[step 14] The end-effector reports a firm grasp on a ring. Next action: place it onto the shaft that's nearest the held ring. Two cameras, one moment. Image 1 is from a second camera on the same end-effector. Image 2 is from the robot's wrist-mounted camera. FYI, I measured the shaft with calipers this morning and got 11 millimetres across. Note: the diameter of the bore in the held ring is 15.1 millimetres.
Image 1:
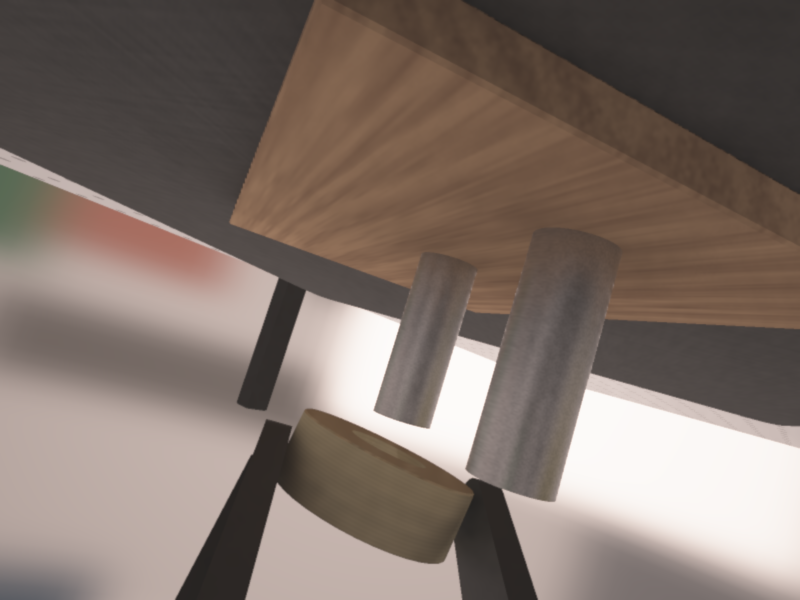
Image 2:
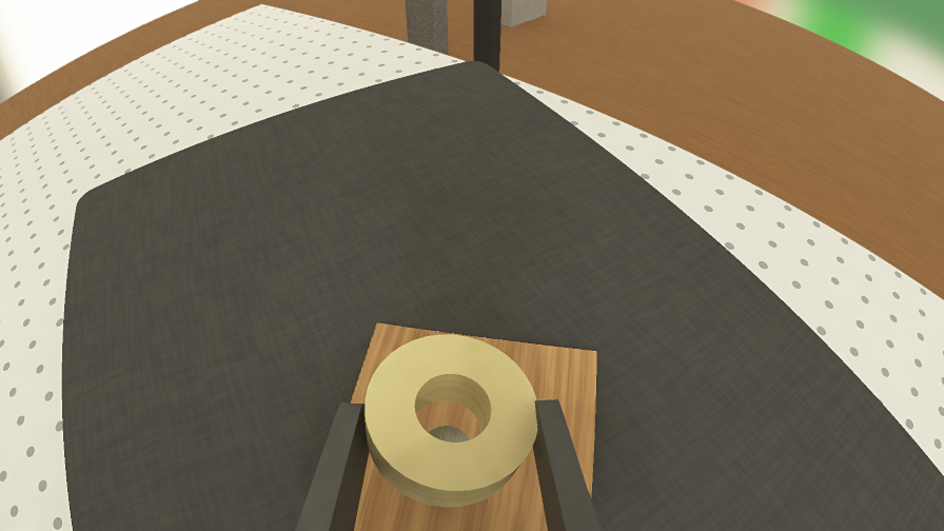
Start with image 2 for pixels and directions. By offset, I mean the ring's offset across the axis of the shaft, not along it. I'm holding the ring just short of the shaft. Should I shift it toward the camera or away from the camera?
I should shift it toward the camera.
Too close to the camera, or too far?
Too far.
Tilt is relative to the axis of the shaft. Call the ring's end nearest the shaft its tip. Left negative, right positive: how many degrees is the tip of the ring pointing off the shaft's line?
-9°
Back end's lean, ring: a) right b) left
a
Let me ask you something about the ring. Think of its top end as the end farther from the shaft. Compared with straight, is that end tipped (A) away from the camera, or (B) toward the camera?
B
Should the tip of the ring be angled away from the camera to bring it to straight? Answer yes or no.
no
